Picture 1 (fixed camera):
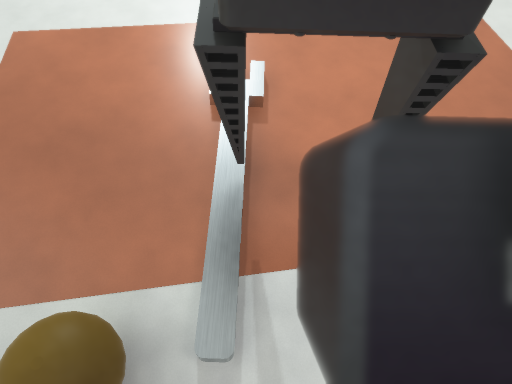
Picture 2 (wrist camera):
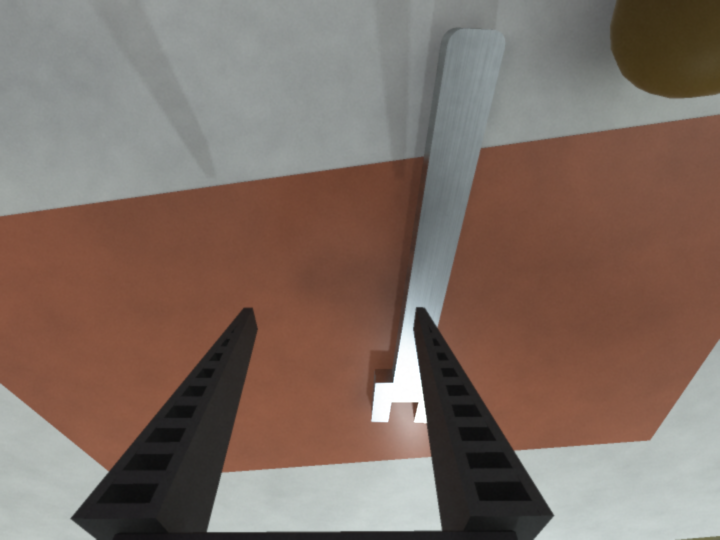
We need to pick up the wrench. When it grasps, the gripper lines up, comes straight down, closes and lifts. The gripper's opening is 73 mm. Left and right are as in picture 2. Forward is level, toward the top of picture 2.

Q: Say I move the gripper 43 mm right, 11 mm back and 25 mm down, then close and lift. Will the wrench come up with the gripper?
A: Yes.

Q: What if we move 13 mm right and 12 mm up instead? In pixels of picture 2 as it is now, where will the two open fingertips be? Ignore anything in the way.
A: (278, 337) and (447, 337)

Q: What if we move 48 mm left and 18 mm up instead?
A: (128, 350) and (304, 350)

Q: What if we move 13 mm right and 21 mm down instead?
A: (291, 289) and (435, 289)

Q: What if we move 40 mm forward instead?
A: (237, 244) and (423, 244)

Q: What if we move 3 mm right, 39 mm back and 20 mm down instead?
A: (281, 343) and (408, 343)
